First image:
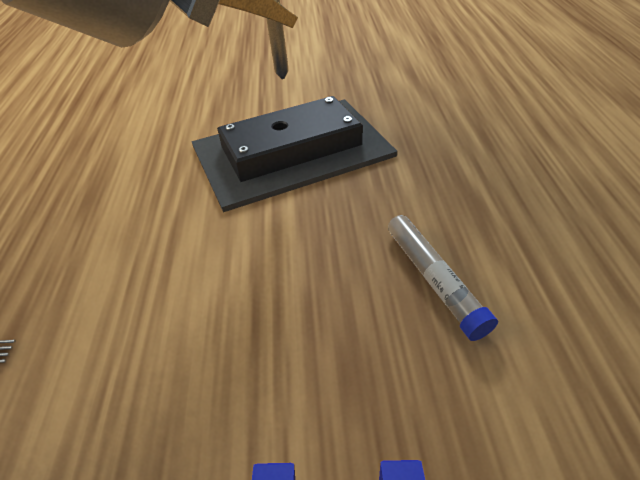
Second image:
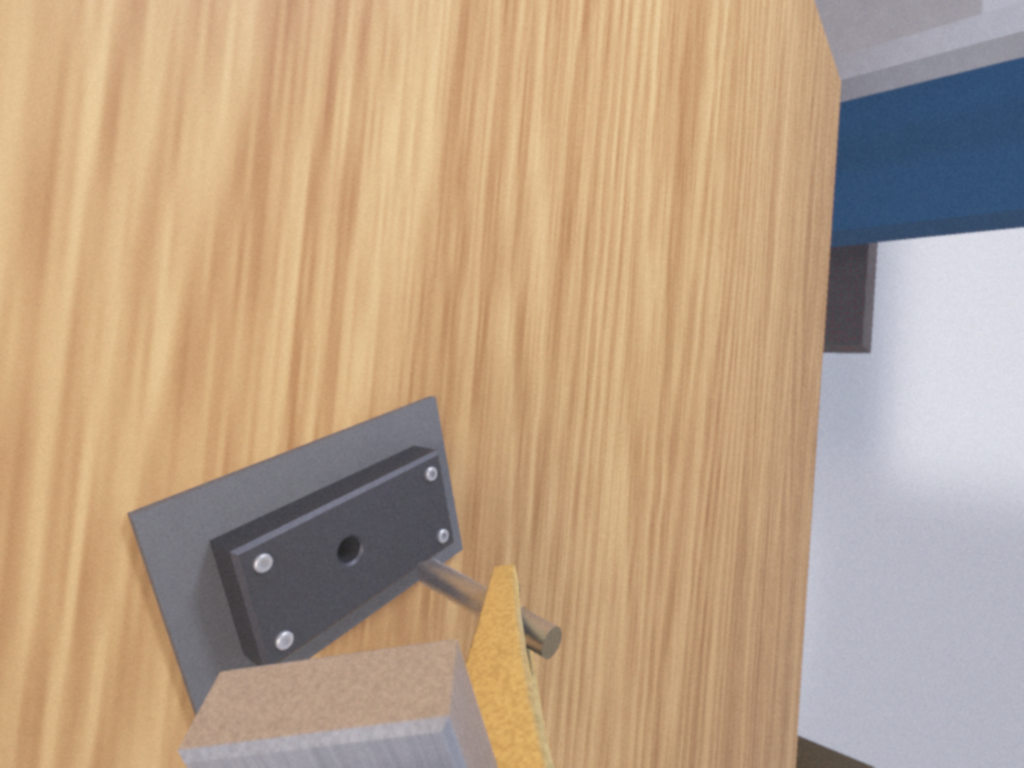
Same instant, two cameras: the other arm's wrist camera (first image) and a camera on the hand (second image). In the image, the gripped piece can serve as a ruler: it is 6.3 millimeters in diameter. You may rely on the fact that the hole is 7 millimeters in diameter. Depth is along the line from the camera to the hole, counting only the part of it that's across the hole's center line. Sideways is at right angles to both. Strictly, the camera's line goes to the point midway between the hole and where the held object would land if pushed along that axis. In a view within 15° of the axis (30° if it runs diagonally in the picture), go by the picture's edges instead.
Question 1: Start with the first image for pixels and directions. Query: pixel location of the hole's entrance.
[279, 125]
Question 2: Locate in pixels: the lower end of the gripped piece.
[282, 78]
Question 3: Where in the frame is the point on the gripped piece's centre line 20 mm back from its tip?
[276, 34]
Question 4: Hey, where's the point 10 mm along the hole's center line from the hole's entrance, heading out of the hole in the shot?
[277, 106]
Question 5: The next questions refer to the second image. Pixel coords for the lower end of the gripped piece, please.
[419, 566]
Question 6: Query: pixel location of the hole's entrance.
[350, 550]
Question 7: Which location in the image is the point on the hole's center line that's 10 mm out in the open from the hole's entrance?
[373, 560]
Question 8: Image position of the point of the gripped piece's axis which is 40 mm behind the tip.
[548, 640]
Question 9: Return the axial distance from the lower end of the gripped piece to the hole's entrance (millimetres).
23 mm
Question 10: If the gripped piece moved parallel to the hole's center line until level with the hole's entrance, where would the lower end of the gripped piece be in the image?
[363, 543]
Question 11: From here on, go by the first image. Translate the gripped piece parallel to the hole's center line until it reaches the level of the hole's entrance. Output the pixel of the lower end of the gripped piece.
[287, 123]
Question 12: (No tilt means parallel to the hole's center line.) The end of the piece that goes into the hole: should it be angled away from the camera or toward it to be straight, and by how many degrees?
Toward the camera, 6°
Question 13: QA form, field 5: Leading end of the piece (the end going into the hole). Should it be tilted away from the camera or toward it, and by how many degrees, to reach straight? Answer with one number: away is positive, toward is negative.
-6°
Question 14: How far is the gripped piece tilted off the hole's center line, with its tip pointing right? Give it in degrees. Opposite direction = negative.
2
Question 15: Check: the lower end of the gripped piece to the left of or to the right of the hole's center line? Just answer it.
Right
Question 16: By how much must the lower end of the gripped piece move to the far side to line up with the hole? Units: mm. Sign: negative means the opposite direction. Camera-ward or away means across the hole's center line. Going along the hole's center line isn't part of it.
-1
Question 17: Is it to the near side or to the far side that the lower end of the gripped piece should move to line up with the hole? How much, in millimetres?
Near side, 1 mm
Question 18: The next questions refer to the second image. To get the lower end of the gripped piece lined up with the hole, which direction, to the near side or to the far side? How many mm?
Near side, 3 mm
